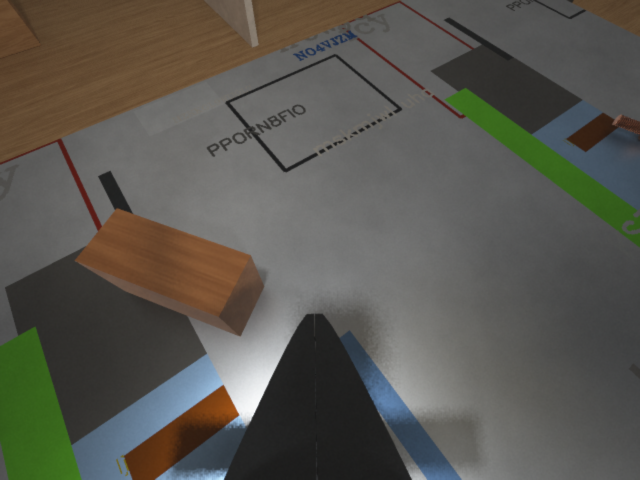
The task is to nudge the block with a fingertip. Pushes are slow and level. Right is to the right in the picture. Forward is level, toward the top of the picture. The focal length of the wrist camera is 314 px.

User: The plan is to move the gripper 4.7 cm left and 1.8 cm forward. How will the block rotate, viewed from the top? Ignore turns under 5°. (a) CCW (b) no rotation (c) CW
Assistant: b
